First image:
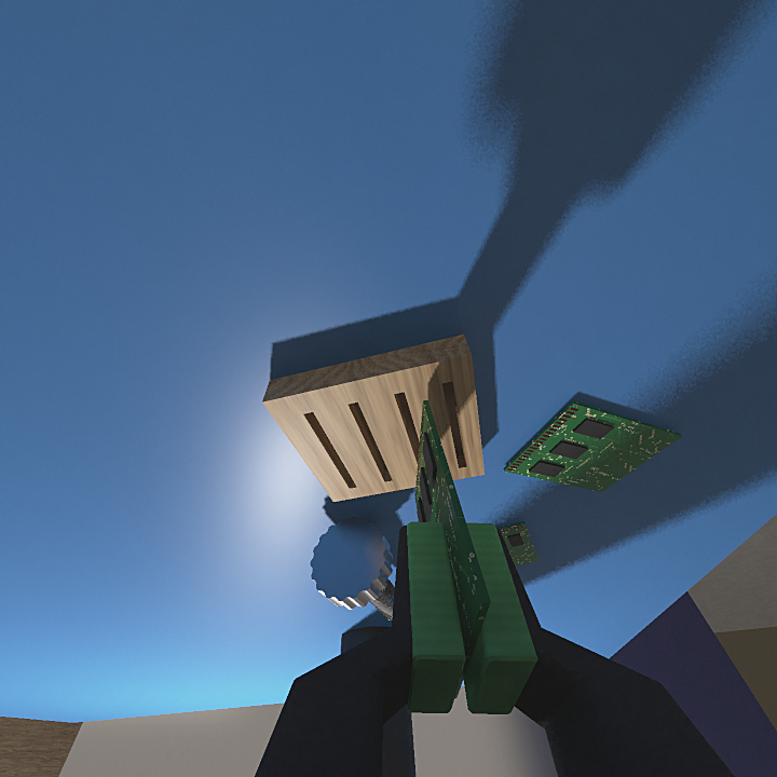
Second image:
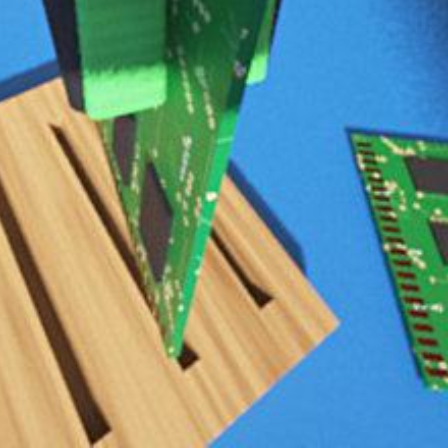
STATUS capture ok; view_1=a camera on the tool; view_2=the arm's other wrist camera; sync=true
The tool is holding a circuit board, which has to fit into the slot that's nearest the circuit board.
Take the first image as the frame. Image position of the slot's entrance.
[413, 438]
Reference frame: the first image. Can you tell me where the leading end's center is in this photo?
[420, 453]
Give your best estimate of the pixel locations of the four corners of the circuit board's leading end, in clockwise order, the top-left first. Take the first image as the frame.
[422, 401], [427, 400], [419, 496], [414, 496]
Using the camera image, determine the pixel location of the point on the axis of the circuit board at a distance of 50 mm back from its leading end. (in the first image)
[457, 614]
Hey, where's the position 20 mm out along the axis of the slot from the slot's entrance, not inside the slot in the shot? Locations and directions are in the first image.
[420, 488]
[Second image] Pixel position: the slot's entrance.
[111, 221]
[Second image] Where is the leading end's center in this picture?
[124, 204]
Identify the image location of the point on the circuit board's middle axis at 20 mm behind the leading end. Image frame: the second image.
[133, 120]
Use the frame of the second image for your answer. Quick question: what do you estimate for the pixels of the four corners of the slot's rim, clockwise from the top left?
[46, 122], [61, 115], [201, 358], [183, 373]
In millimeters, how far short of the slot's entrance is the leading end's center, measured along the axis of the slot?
6 mm
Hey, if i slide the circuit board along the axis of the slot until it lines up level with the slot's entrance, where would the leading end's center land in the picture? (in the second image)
[121, 221]
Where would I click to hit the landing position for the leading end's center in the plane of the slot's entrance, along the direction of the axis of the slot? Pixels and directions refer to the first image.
[418, 439]
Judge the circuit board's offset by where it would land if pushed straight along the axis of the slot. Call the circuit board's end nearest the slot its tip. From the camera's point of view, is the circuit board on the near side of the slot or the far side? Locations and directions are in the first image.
The far side.
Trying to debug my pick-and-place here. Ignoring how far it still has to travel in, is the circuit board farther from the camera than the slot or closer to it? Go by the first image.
Farther
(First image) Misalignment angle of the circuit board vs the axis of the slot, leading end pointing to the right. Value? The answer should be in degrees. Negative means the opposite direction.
-3
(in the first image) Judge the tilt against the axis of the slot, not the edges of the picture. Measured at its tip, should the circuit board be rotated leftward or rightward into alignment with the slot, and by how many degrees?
Rightward, 3°
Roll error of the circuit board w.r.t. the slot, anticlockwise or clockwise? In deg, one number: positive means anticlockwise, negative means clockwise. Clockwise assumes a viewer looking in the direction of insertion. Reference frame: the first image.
-16
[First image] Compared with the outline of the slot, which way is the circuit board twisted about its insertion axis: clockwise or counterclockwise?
It's twisted clockwise.
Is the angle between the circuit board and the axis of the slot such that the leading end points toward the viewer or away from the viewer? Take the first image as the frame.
Away
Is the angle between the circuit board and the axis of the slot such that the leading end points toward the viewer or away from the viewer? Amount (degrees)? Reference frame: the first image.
Away, 9 deg
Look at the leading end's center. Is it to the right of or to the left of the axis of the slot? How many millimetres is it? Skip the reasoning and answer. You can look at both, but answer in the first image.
Right, 2 mm
